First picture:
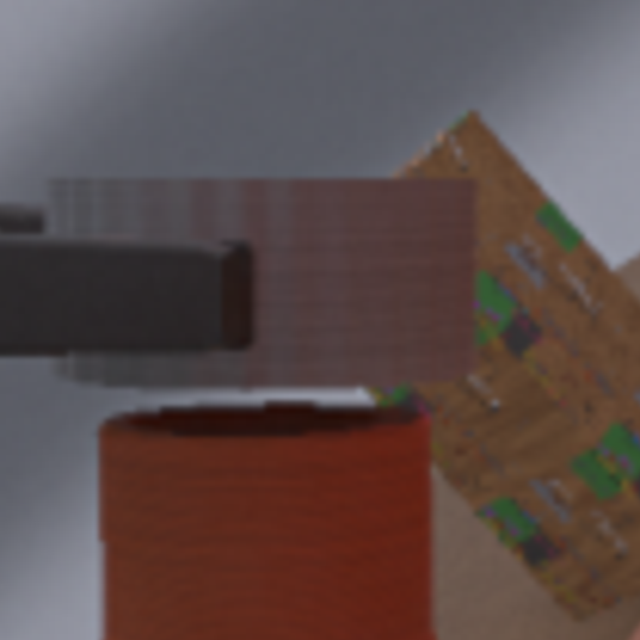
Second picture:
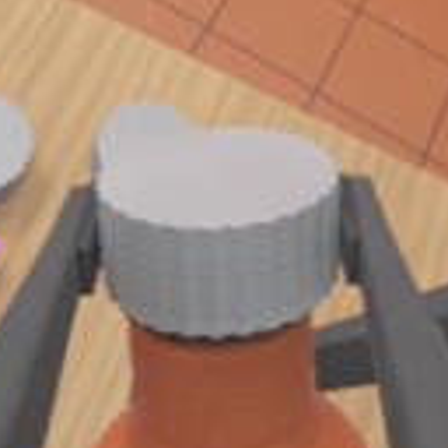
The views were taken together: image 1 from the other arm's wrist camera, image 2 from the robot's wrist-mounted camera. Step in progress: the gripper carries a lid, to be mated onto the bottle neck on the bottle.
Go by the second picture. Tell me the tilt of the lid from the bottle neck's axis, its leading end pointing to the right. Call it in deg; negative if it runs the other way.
0
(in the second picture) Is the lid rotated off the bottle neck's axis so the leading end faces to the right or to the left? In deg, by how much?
0 degrees
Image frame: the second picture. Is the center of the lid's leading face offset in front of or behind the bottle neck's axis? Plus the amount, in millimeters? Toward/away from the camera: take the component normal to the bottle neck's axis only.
Behind, 0.4 mm
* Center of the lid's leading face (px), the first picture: (263, 370)
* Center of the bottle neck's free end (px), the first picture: (264, 417)
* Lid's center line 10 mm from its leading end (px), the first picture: (263, 256)
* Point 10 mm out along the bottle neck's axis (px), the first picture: (262, 305)
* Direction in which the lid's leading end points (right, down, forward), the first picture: [0.00, 0.99, 0.12]
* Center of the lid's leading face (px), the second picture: (222, 270)
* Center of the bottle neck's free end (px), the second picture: (219, 296)
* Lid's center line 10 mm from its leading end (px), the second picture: (219, 212)
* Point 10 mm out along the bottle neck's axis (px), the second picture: (216, 239)
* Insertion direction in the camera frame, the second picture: [0.03, 0.96, 0.28]
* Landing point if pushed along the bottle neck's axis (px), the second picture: (223, 294)
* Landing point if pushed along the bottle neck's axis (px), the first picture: (264, 418)
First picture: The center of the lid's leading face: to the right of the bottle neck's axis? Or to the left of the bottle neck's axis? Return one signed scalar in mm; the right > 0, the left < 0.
0.0
